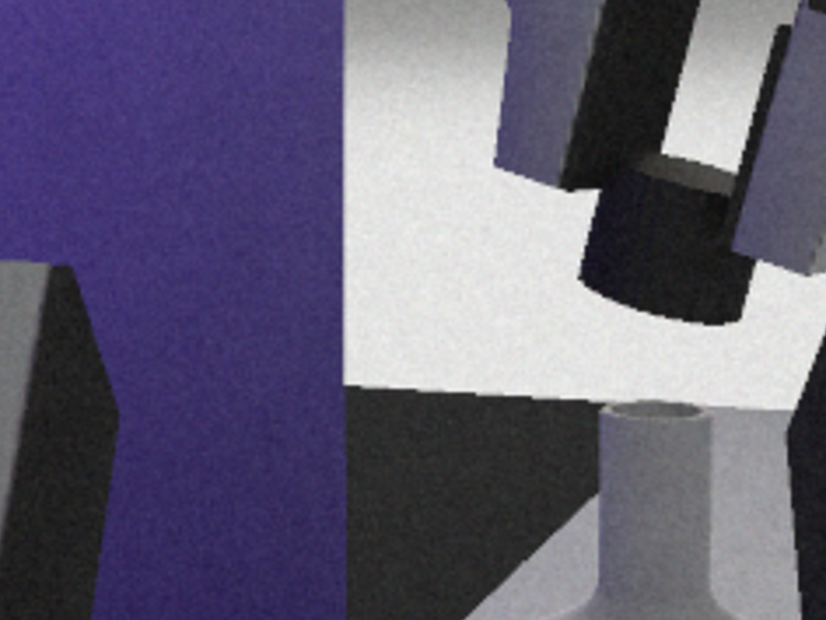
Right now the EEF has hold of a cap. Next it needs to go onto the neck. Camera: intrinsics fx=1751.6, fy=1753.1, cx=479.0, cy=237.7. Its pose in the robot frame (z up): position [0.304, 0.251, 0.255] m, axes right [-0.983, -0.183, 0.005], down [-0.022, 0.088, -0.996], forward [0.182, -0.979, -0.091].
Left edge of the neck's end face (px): (600, 408)
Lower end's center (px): (659, 296)
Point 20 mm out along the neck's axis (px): (659, 209)

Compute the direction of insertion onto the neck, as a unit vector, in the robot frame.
[0.00, 0.00, -1.00]
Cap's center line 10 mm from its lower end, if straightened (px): (660, 195)

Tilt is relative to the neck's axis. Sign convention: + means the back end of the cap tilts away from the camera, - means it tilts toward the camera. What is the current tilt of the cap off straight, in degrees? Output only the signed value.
-6.5

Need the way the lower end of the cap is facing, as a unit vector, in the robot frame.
[0.24, -0.09, -0.97]
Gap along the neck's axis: 11.4 mm
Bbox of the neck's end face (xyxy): [600, 399, 713, 420]
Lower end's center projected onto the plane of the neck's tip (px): (657, 409)

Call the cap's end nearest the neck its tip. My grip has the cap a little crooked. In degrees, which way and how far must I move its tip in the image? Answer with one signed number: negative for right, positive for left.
-13.5°

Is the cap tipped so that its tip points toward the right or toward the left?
Its tip points toward the left.
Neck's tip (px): (656, 409)
